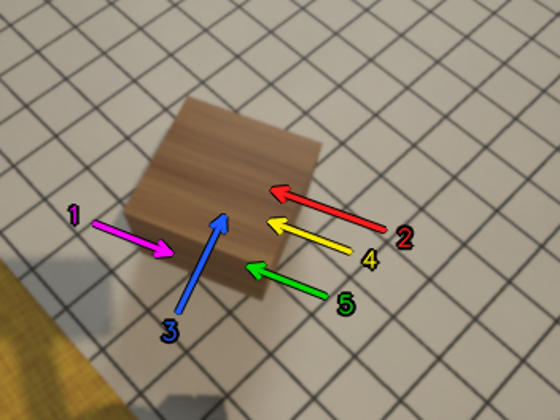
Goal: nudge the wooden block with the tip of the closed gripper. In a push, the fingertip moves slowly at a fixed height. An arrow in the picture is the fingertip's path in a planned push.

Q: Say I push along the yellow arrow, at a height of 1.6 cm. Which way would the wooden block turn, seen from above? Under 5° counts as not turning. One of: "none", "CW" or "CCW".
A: none

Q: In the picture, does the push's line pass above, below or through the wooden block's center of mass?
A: Through it

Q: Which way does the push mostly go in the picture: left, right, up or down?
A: left

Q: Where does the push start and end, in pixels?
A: From [349, 251] to [270, 221]
